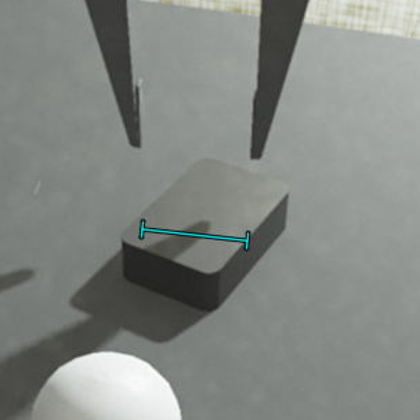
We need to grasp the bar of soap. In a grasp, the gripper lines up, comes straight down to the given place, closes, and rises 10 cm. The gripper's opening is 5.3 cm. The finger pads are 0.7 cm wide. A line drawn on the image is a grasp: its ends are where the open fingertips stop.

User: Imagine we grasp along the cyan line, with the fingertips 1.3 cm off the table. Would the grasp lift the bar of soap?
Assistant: No
